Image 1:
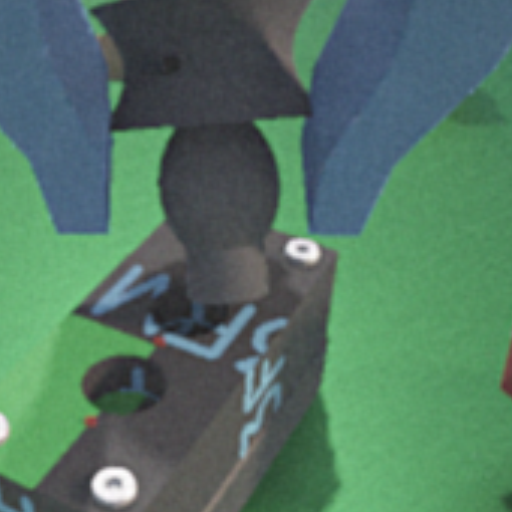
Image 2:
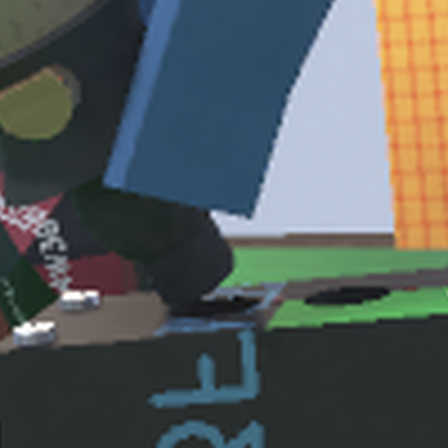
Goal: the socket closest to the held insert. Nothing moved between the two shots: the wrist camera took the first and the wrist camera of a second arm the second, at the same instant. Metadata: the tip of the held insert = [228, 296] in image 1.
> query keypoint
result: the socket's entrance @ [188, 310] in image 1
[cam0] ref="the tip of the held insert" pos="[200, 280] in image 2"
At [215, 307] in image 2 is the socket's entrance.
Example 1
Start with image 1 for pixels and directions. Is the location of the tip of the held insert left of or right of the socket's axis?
right
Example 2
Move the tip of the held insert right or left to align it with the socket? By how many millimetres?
left, 6.8 mm
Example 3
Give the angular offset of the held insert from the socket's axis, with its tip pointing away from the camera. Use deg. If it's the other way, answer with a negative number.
-28
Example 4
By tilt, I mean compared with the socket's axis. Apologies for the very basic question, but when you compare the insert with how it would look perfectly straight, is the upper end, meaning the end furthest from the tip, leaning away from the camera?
Yes
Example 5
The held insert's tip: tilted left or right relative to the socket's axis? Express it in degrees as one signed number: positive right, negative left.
7
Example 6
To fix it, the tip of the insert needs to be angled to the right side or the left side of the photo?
It needs to be angled to the left side.
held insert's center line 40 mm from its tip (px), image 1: [208, 61]
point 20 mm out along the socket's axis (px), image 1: [189, 214]
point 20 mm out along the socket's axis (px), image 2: [204, 180]
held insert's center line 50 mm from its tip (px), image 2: [35, 22]
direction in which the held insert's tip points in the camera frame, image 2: [0.44, 0.85, 0.30]
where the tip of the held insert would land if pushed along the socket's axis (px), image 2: [202, 300]
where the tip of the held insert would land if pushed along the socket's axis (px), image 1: [227, 310]
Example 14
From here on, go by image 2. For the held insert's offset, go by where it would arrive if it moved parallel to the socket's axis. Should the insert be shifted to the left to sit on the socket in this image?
No
